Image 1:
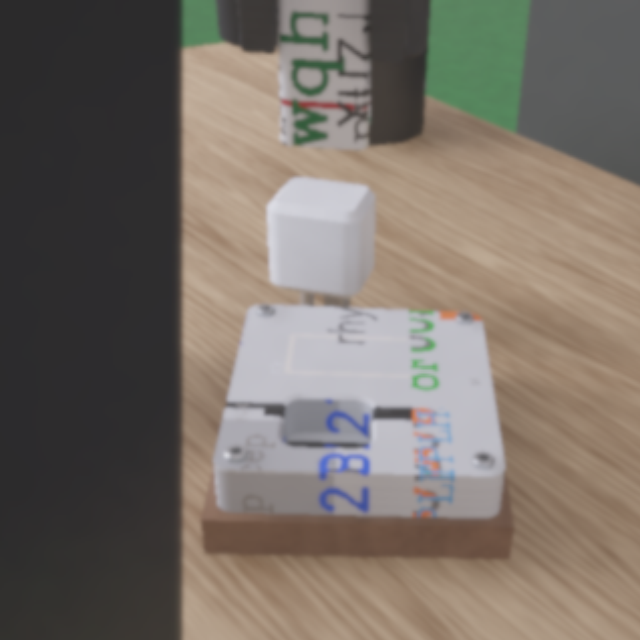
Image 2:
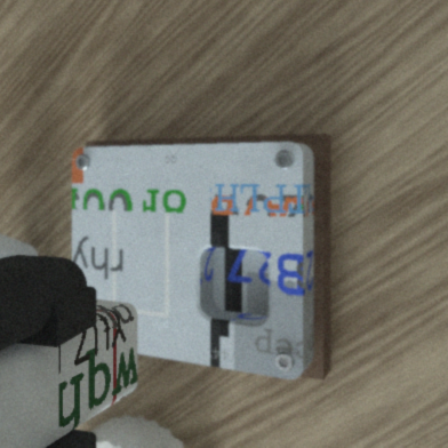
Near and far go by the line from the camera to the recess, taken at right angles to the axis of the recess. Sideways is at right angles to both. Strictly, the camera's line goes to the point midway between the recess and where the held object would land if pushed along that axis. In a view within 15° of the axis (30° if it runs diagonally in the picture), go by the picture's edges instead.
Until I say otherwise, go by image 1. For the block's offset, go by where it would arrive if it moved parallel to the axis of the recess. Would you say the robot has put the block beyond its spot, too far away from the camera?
Yes
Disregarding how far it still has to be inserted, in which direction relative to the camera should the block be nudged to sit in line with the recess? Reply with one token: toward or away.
toward
